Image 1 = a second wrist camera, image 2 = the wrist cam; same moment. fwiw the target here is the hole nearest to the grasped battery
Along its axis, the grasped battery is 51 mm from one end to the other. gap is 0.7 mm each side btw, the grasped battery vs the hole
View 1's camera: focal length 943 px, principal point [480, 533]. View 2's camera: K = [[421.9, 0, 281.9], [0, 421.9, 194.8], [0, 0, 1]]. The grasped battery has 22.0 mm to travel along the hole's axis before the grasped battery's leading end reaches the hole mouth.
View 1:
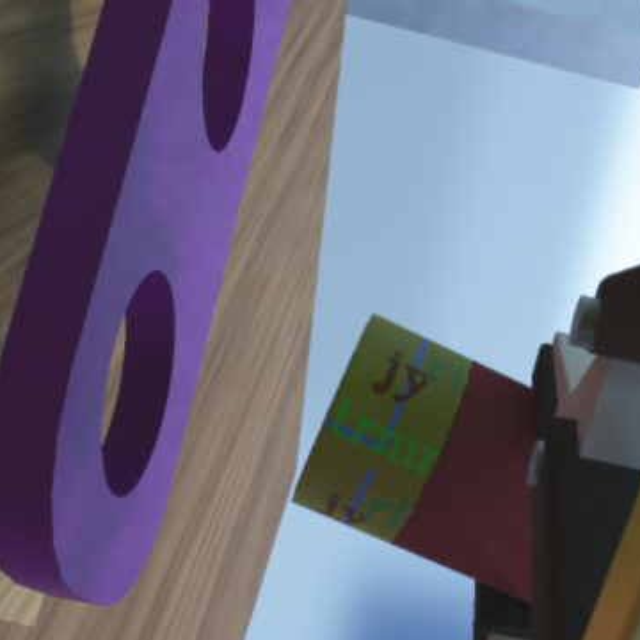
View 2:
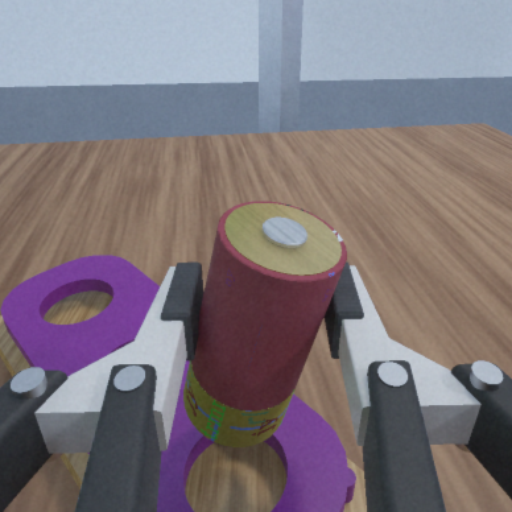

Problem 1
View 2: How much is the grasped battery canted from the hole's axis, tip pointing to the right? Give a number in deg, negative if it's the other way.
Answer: -12
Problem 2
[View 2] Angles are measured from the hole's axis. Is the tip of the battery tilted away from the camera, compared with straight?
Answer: Yes
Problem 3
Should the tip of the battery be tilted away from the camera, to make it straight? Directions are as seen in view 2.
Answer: No
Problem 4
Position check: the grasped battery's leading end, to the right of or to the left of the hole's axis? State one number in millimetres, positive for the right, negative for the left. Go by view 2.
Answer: 1
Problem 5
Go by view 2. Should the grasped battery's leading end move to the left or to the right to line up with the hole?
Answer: left
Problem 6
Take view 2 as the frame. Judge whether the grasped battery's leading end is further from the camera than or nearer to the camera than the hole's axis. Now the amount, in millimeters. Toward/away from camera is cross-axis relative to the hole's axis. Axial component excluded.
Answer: 5 mm further
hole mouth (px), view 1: [141, 385]
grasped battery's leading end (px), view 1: [330, 407]
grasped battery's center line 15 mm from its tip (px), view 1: [437, 455]
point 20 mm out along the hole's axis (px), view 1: [307, 420]
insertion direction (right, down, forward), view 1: [-0.97, -0.19, -0.11]
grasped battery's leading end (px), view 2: [235, 395]
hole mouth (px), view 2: [236, 469]
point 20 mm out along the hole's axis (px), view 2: [234, 418]
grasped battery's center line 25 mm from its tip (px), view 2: [256, 325]
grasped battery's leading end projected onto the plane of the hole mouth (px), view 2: [237, 450]
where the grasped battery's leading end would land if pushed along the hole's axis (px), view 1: [154, 370]
